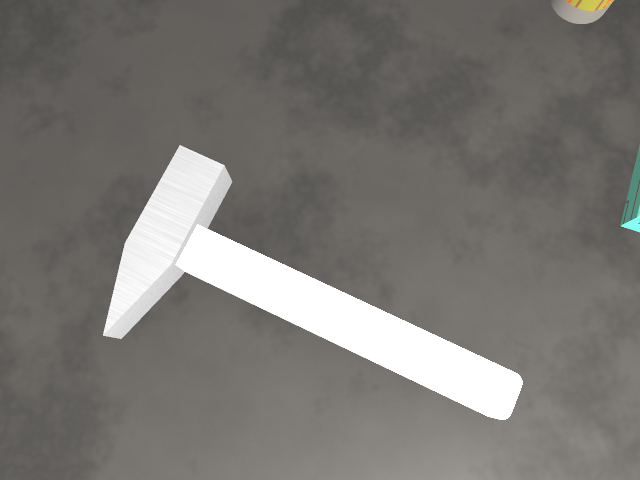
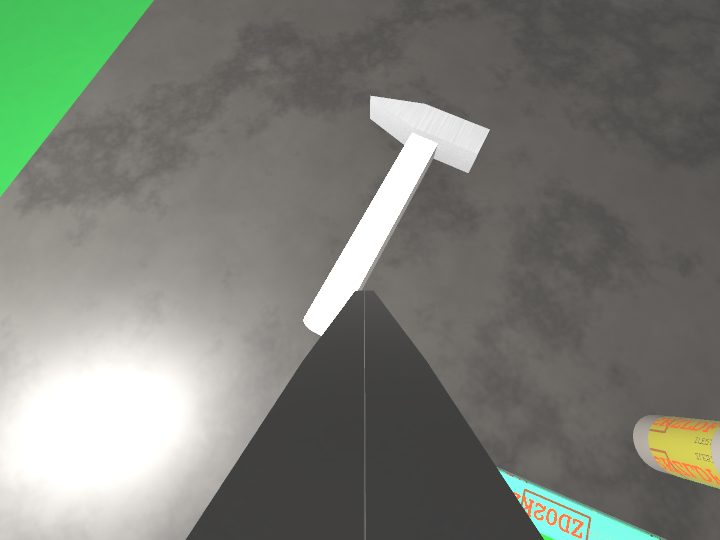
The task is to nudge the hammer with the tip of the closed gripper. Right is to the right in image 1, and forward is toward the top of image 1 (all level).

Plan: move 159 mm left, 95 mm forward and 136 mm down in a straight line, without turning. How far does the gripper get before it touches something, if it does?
All the way
